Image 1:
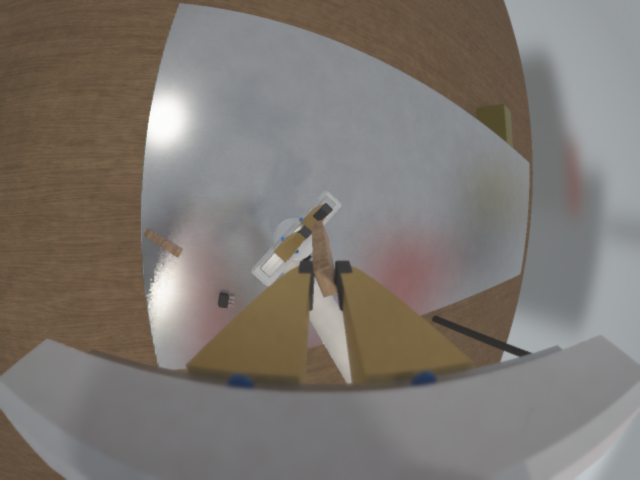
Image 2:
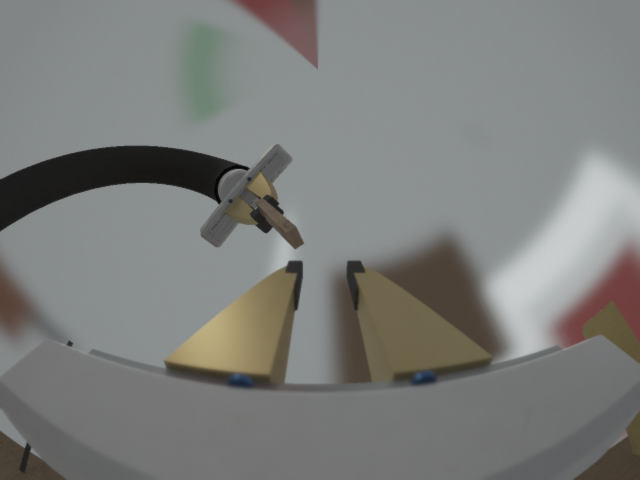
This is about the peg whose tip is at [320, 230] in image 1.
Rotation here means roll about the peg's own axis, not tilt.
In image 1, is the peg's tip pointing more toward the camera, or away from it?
away
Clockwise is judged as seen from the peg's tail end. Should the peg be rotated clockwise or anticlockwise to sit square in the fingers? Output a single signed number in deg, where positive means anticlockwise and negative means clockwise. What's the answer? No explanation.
-19
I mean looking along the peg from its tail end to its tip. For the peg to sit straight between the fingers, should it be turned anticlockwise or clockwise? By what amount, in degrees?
clockwise, 19°
